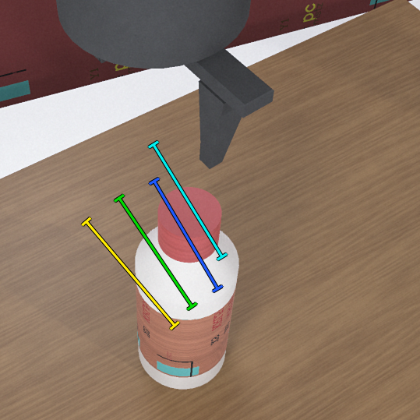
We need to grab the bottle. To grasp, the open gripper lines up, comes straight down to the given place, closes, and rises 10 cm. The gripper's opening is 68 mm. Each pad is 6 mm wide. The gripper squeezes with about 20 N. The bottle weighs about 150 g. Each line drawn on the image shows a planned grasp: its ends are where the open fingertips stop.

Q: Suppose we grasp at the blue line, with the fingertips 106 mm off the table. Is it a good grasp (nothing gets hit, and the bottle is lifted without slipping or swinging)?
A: Yes.
